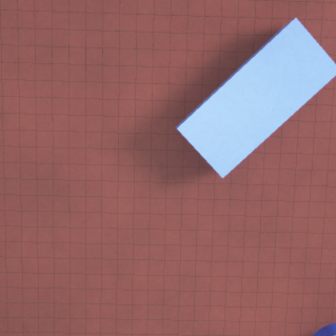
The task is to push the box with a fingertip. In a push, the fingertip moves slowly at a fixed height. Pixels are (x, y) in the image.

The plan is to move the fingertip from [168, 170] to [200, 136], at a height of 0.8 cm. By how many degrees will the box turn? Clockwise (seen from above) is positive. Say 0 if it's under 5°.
0
